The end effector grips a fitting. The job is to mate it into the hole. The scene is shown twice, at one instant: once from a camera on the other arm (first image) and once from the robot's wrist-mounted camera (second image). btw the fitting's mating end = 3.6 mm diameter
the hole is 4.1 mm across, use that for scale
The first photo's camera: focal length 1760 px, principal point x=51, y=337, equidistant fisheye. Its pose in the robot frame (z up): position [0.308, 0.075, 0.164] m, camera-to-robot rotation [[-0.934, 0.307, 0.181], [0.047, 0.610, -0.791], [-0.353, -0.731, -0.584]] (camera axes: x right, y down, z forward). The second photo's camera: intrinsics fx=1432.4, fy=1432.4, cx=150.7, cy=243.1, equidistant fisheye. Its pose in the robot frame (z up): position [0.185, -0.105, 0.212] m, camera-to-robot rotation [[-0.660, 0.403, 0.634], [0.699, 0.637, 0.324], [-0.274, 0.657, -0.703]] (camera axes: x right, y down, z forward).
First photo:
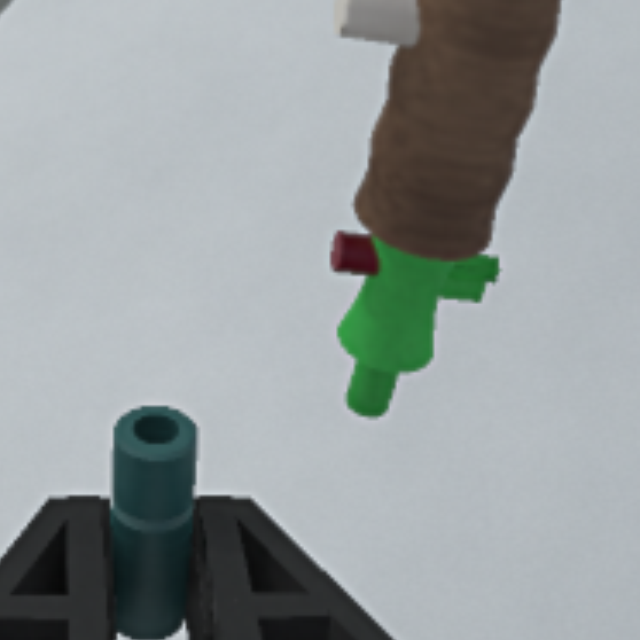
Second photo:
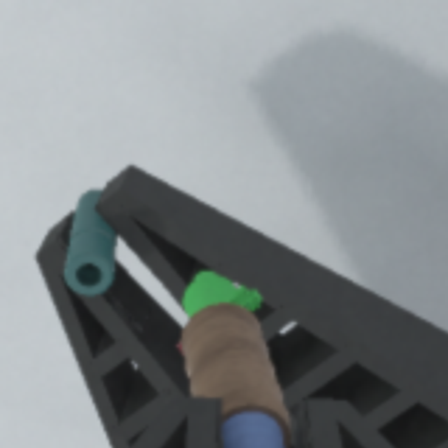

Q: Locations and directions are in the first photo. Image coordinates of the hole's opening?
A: x=156, y=429
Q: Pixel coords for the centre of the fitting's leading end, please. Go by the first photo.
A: x=366, y=403
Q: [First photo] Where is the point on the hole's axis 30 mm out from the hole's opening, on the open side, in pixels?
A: x=169, y=124
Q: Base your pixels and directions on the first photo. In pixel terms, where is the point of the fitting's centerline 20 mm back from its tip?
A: x=429, y=195
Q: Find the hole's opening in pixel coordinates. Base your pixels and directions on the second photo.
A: x=88, y=275
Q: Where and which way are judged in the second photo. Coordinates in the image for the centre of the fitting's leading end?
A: x=206, y=281
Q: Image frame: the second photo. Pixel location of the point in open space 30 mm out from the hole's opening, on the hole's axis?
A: x=73, y=384
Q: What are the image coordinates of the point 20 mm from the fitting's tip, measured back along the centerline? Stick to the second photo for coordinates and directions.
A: x=223, y=346
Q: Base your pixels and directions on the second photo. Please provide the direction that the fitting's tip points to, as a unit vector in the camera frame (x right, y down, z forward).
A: [-0.08, -0.40, 0.92]
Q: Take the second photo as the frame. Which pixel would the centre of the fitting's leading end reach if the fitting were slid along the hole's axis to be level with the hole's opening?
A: x=206, y=250
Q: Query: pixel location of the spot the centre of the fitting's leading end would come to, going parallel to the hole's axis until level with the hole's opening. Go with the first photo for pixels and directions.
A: x=353, y=492
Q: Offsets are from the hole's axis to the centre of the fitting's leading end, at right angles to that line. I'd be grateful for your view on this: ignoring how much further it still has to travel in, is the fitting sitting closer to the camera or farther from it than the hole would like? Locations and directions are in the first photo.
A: closer
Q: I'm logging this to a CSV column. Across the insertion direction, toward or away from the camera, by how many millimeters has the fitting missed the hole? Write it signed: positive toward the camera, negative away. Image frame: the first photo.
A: 6
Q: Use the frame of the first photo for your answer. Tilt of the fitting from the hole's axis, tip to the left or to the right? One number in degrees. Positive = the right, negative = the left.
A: -8
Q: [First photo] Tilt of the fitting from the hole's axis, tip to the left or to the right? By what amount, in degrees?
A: Left, 8°
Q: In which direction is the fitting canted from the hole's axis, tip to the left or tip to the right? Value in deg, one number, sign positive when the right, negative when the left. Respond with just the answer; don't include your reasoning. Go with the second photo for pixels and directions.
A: -6
